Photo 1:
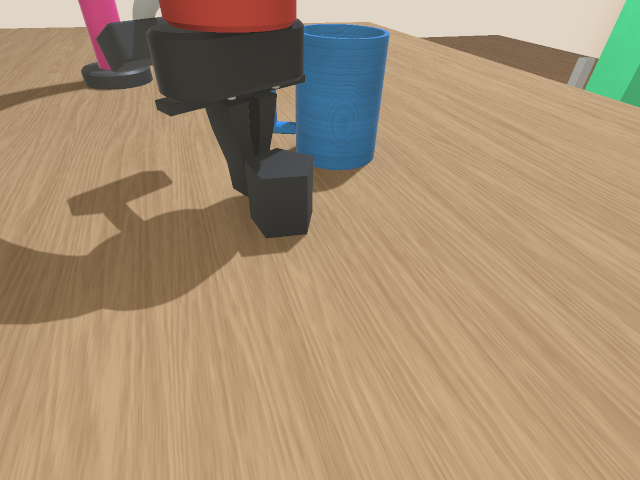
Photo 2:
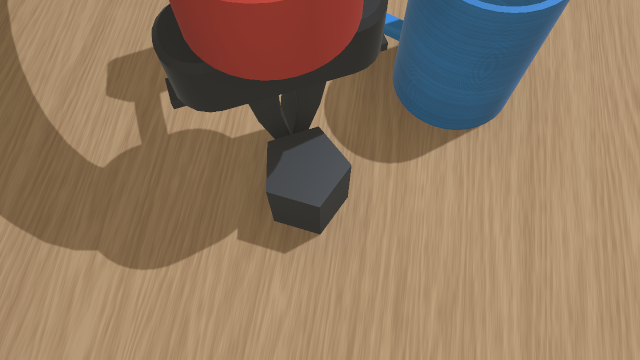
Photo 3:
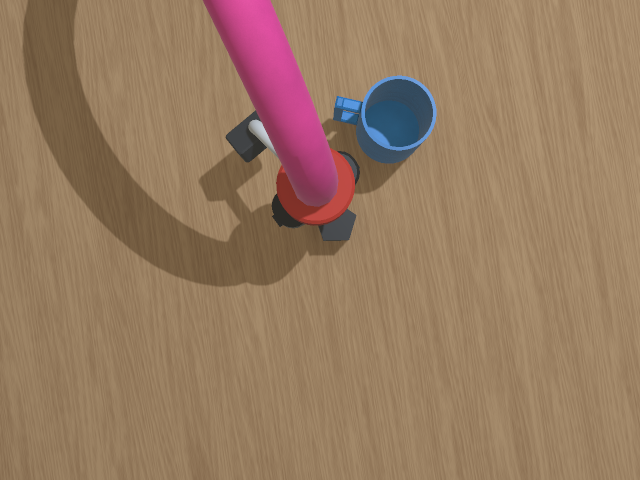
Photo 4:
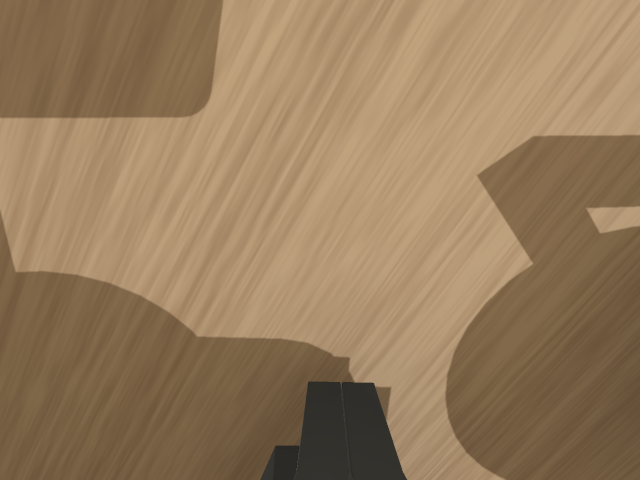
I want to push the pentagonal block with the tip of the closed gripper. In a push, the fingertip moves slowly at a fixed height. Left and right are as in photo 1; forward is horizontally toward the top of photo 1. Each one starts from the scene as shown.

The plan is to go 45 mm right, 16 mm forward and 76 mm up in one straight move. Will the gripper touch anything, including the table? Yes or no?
Yes

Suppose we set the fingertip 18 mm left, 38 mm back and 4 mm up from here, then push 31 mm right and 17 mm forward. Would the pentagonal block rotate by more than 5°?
Yes.

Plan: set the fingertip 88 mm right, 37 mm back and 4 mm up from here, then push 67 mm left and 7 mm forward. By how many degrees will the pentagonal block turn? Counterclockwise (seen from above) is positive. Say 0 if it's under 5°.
-36

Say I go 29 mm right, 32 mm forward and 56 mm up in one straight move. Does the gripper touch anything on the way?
No.
